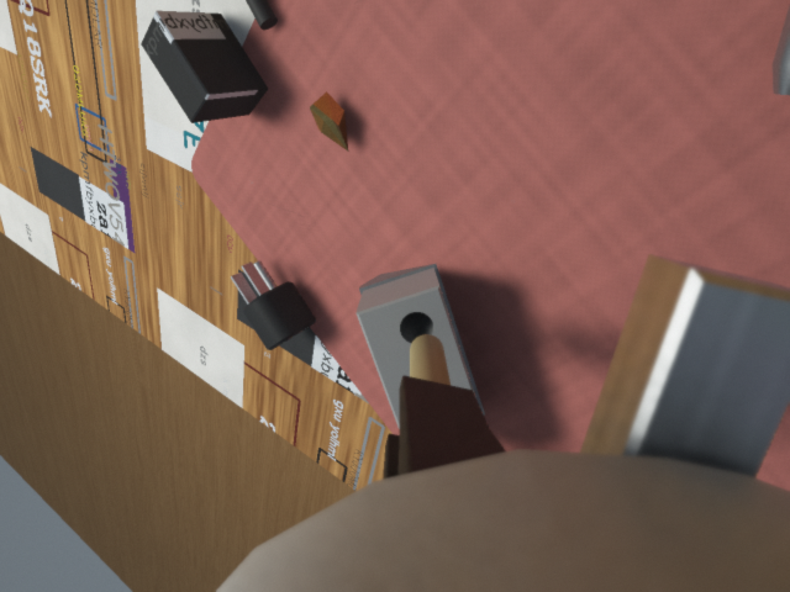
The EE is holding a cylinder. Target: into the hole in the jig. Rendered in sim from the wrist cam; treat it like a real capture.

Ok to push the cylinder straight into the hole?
No. Move the cylinder 2.7 mm to the left and 5.3 mm toward the viewer. Then slide it straight in.
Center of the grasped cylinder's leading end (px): (426, 350)
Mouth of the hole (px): (416, 328)
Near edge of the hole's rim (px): (414, 311)
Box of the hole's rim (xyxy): [399, 311, 433, 344]
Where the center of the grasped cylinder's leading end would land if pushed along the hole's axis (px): (425, 340)
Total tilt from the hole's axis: 1 degree
